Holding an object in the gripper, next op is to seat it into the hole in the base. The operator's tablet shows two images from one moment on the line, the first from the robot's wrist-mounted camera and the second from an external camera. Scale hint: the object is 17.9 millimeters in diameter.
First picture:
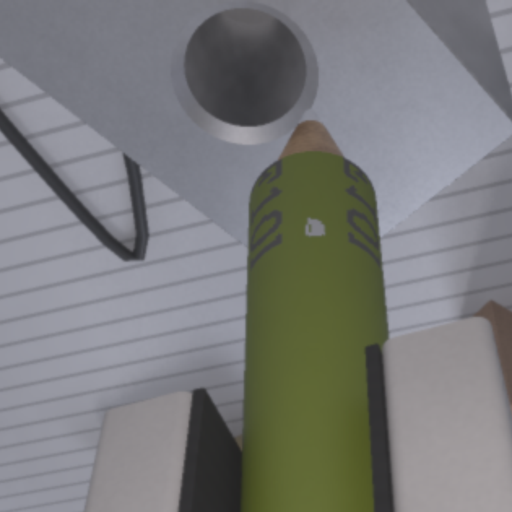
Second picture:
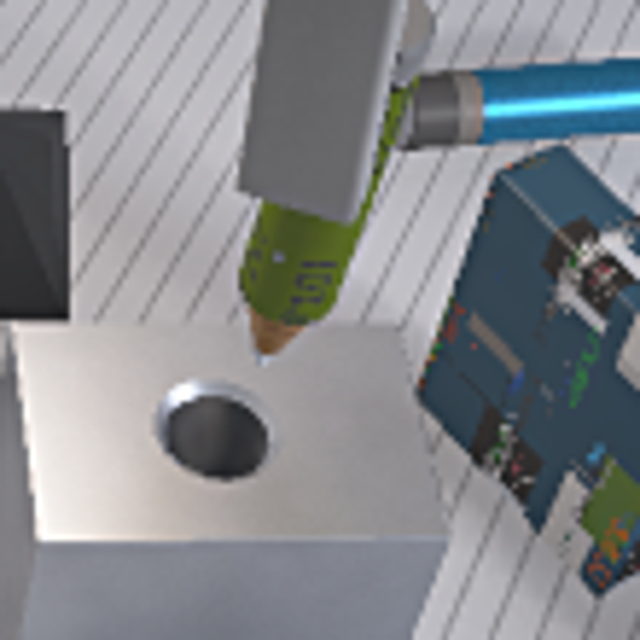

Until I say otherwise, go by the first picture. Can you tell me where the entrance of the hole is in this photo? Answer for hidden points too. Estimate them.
(245,77)

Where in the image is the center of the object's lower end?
(309,114)

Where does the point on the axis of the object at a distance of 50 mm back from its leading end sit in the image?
(317,355)

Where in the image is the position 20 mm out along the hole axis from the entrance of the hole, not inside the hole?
(241,149)

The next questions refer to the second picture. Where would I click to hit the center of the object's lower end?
(260,362)

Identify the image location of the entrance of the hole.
(217,430)

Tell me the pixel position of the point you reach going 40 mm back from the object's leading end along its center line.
(310,218)

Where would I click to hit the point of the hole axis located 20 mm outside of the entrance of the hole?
(236,360)

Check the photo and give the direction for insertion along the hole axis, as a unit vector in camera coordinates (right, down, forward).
[-0.11, 0.64, 0.76]

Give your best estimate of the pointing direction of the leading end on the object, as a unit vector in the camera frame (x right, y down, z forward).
[-0.14, 0.61, 0.78]

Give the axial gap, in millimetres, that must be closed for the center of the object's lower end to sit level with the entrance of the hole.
11 mm

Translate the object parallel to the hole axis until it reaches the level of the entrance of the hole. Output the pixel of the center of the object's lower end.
(250,399)

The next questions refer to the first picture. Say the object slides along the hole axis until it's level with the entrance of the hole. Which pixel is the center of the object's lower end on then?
(308,77)

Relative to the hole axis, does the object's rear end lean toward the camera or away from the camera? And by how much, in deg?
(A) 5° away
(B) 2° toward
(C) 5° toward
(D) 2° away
D

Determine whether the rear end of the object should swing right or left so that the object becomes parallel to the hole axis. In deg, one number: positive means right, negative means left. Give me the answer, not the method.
0
